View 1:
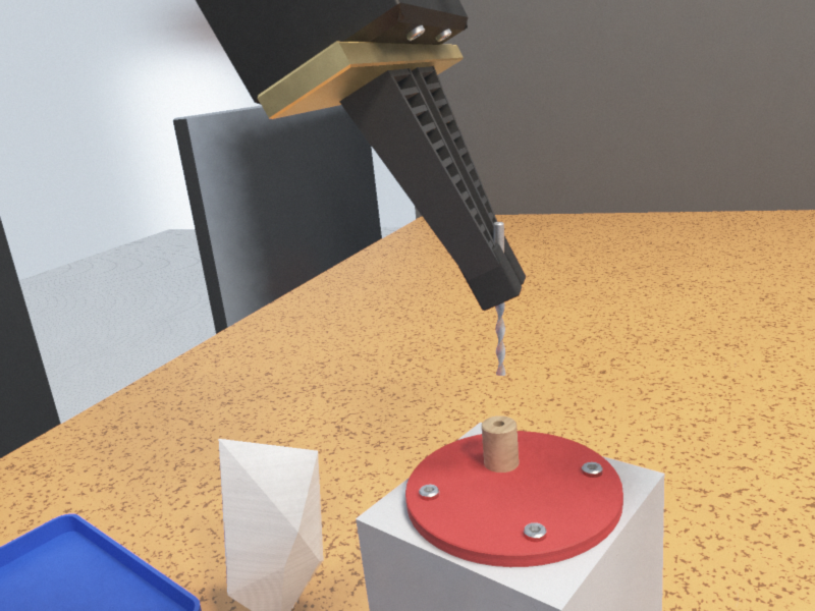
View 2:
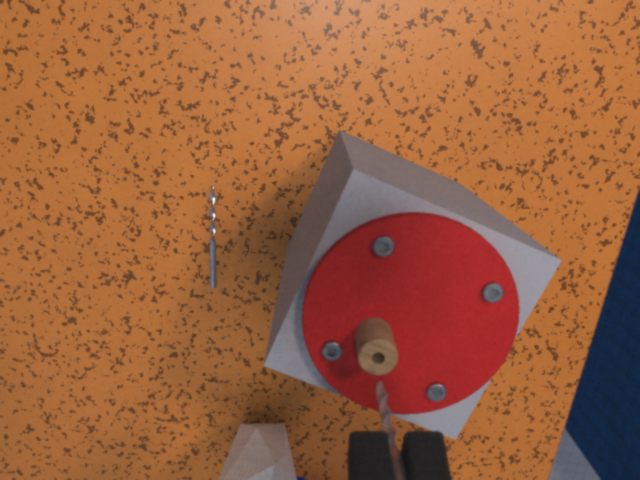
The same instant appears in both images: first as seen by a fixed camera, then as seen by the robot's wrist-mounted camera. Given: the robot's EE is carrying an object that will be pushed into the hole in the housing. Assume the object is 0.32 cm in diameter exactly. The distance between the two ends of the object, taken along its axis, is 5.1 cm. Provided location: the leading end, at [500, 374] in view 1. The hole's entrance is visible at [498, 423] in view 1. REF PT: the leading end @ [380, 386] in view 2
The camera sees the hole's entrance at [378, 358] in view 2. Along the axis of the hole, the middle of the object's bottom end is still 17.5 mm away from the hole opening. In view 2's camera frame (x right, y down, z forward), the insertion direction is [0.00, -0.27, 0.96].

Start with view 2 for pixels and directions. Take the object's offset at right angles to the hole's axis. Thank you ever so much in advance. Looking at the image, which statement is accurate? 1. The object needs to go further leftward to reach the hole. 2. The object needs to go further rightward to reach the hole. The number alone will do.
2
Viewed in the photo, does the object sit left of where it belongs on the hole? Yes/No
Yes
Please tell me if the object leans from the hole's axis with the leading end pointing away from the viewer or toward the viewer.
away
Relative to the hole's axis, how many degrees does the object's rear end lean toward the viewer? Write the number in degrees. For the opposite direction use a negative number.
3
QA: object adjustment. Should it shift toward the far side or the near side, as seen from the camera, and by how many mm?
Far side, 1.8 mm
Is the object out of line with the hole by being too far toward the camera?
Yes
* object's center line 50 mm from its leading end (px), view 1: [498, 225]
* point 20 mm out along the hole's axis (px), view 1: [495, 369]
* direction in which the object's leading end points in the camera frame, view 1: [0.06, 0.95, 0.32]
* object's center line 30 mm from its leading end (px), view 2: [394, 459]
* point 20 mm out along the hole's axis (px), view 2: [386, 396]
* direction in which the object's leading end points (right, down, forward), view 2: [0.01, -0.23, 0.97]
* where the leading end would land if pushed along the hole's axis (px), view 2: [374, 353]
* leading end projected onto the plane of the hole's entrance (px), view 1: [503, 422]
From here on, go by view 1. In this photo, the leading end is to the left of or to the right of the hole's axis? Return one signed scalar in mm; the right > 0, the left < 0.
1.7
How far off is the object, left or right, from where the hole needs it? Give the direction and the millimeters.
1.7 mm right
